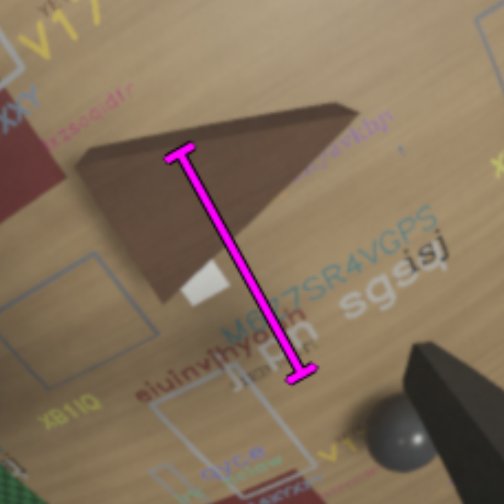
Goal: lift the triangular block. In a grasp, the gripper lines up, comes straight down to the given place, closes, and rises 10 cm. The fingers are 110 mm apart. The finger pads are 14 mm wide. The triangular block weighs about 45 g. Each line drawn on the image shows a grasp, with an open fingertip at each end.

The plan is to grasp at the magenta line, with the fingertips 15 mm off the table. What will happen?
A finger hits the triangular block on the way in.
